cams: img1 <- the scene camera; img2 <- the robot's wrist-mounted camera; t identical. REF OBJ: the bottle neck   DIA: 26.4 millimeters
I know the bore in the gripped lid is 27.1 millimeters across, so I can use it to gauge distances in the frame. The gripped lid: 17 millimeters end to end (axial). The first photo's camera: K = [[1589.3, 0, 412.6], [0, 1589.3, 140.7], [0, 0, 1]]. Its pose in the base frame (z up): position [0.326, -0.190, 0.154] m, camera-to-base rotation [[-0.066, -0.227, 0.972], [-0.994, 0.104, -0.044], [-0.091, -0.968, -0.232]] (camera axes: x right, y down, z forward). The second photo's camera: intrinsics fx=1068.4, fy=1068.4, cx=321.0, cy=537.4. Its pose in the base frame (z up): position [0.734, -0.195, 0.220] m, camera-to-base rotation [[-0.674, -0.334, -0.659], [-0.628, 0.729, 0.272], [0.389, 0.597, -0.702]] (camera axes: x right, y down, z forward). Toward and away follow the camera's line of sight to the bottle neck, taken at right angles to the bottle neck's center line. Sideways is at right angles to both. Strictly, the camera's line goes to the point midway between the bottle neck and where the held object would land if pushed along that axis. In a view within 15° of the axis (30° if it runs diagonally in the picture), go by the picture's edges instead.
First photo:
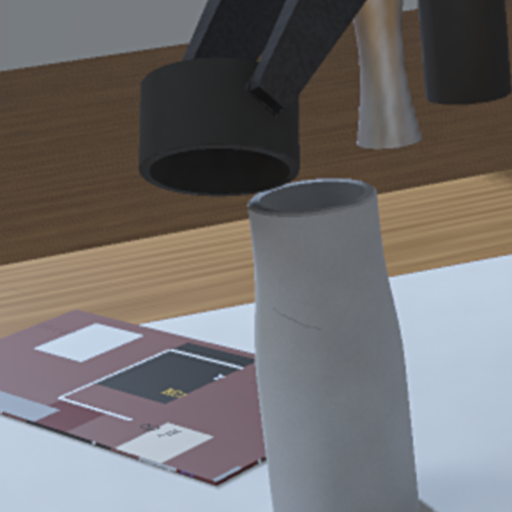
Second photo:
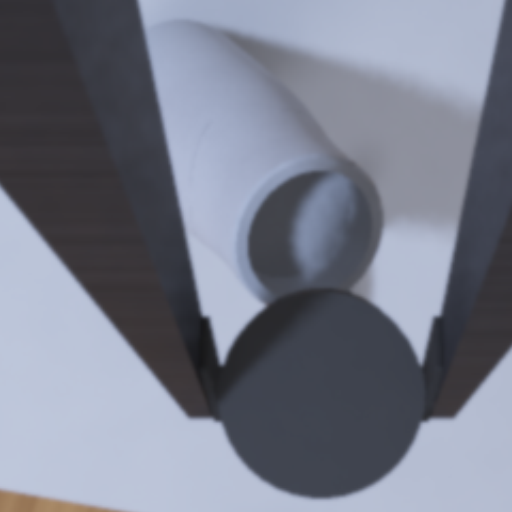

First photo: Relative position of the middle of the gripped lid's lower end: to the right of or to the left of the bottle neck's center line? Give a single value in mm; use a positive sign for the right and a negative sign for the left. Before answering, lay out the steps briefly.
Leading end at (219, 172), bottle neck at (312, 195)
Gap along the axis ≈ 10.0 mm
Pushed straight on, it lands at (225, 221)
Its miss has a component of 88.6 px to the left
Scale that way ≈ 5.04 px/mm
Offset = 88.6 / 5.04 = 17.6 mm
Answer: -17.6
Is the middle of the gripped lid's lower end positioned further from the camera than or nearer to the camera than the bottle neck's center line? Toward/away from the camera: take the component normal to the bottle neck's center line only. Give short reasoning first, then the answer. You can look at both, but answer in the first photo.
The first photo: leading end at (219, 172), bottle neck at (312, 195)
The second photo: leading end at (321, 383), bottle neck at (310, 237)
Let g be the gap along the axis, d the offset away from the first photo's camera, and s the offset to the right in the first photo
s ≈ -17.6 mm
In the first photo it looks 6.5 mm out along the axis: 0.97 g + 0.26 d + 0.01 s = 6.5
In the second photo it looks 17.7 mm out along the axis: 0.54 g - 0.83 d - 0.15 s = 17.7
Solving: g = 10.0 mm, d = -11.6 mm
Answer: Nearer
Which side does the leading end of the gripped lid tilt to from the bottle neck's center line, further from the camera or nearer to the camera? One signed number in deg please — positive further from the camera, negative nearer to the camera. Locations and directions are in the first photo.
-33
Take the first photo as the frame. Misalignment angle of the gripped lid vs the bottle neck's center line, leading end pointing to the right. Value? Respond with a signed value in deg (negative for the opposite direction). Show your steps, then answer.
Leading end at (219, 172)
10 mm back along its center line: (219, 123)
If it were straight, that would be at (213, 121)
The difference has a component of 5.2 px to the right
At about 5.19 px/mm, that's 5.2 / 5.19 = 1.0 mm
Its tail end leans asin(1.0 / 10) = 6° that way, so its leading end points to the left
Answer: -6
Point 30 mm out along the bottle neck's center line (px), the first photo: (296, 50)
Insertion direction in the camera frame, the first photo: [0.09, 0.97, 0.23]
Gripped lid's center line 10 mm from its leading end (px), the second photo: (321, 391)
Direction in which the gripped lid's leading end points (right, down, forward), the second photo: [0.00, -0.26, 0.97]
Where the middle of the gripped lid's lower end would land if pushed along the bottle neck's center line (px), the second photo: (298, 355)
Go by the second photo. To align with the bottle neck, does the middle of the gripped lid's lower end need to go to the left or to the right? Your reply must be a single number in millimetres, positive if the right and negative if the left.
14.0
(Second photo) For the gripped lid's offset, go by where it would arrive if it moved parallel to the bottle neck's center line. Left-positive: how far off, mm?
14.0 mm
